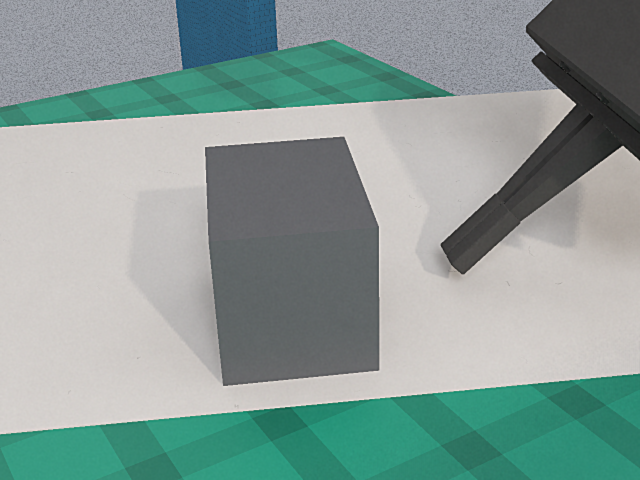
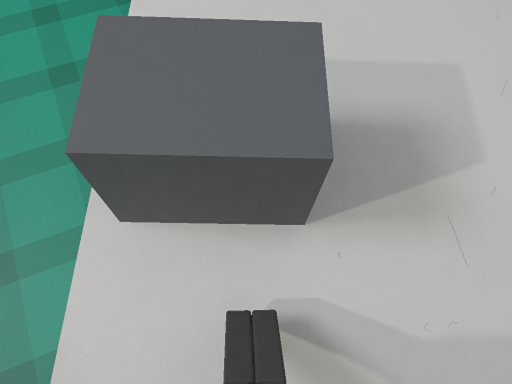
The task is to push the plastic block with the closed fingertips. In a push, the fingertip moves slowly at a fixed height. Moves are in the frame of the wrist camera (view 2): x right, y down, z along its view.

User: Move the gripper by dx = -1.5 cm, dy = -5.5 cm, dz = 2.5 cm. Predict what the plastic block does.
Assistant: It slides along with almost no turn.

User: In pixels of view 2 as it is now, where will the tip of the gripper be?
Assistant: [214, 161]

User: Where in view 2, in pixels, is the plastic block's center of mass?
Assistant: [211, 130]

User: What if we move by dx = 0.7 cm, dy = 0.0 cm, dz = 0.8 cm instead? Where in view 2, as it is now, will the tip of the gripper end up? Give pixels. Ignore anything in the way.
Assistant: [270, 311]
